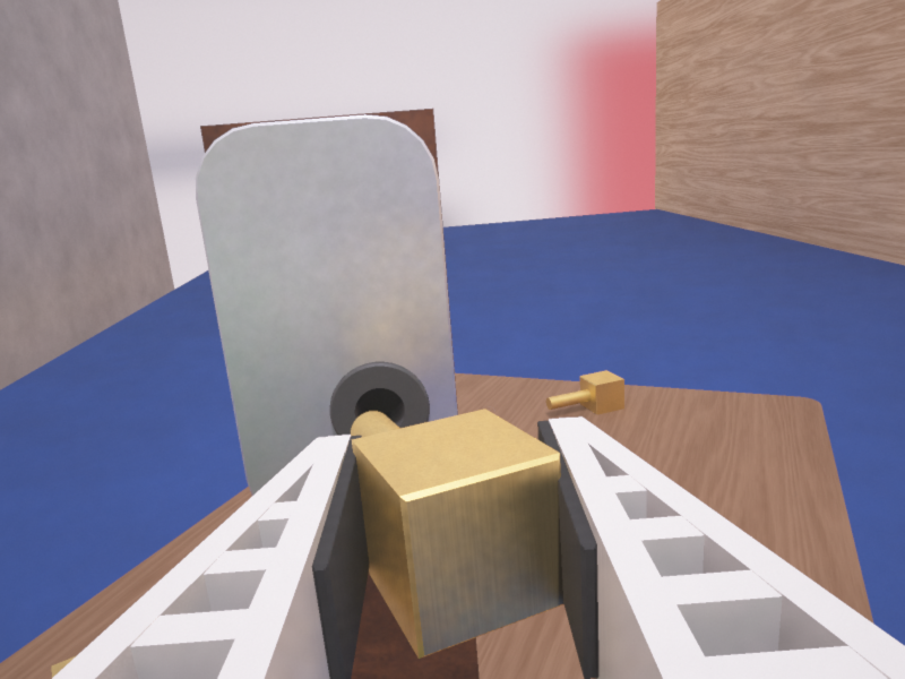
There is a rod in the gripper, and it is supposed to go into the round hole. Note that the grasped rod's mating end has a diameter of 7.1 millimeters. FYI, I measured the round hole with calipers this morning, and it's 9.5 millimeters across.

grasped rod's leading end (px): (371, 431)
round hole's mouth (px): (380, 411)
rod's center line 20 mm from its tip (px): (412, 473)
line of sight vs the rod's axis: 24°
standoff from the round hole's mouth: 15.2 mm
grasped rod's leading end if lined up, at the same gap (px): (379, 445)
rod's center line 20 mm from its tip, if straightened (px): (367, 490)
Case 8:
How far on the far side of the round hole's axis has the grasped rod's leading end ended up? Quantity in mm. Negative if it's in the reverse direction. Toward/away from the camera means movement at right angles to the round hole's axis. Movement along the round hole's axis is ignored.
-2.4
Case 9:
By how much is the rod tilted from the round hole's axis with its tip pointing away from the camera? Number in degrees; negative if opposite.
6
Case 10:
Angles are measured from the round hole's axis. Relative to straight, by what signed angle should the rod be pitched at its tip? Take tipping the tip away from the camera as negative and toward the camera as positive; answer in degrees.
+6°
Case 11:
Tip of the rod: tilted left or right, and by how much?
Left by 18°
